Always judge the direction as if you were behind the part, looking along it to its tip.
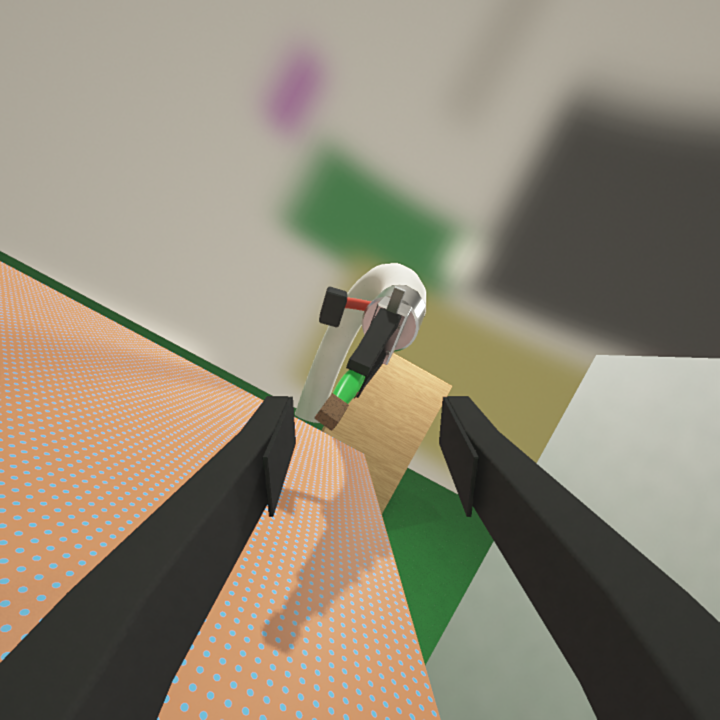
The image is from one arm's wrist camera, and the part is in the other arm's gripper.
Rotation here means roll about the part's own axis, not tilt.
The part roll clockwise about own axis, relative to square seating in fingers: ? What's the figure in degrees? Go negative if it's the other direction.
-14
